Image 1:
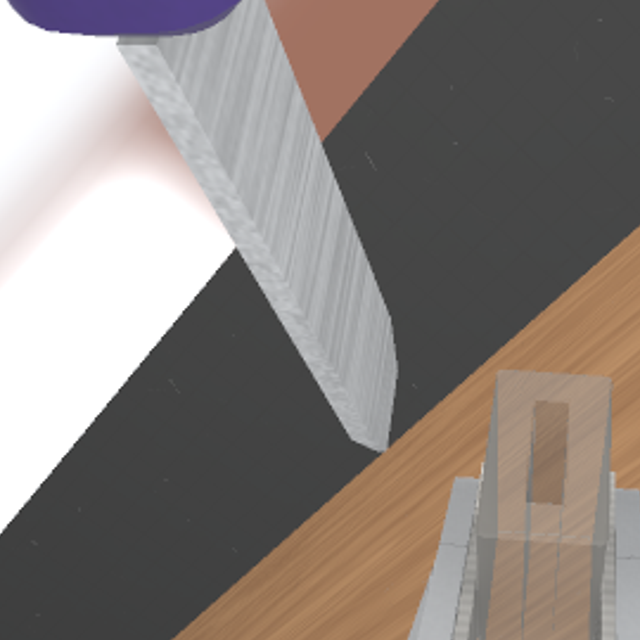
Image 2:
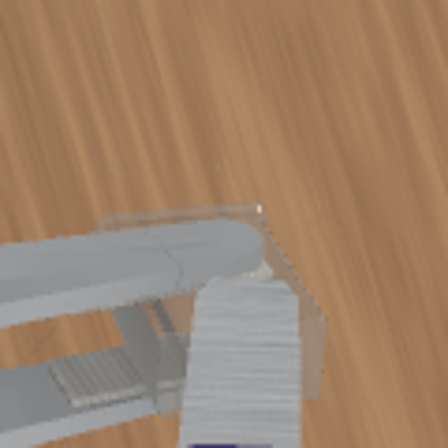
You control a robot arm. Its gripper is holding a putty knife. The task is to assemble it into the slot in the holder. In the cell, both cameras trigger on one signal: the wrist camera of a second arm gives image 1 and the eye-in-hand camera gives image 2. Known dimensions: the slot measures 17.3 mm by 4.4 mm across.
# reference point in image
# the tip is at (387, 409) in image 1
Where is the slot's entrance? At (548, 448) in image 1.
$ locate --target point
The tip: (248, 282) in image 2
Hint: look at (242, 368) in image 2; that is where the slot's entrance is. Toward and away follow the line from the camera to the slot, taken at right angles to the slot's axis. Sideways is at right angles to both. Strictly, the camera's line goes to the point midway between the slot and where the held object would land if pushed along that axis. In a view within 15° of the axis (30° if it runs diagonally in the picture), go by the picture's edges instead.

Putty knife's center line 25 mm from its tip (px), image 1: (329, 290)
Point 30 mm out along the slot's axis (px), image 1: (560, 248)
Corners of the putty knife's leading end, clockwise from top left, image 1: (388, 369), (397, 370), (386, 451), (376, 451)
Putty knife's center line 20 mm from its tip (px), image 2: (245, 340)
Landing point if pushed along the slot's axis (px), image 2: (235, 260)
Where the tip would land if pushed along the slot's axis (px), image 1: (392, 449)

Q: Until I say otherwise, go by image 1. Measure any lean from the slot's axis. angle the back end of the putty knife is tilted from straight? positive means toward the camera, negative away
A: +18°

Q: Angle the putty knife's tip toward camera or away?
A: toward

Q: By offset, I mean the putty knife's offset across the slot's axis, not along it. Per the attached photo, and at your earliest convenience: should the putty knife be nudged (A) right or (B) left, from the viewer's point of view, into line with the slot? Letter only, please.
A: A

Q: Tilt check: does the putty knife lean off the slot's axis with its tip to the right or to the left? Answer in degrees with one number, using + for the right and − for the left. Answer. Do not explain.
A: 7

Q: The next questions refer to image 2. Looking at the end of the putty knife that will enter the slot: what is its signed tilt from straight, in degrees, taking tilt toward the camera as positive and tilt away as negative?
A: -13°

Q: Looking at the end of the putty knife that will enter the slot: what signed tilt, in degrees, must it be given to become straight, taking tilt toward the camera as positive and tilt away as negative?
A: 13°
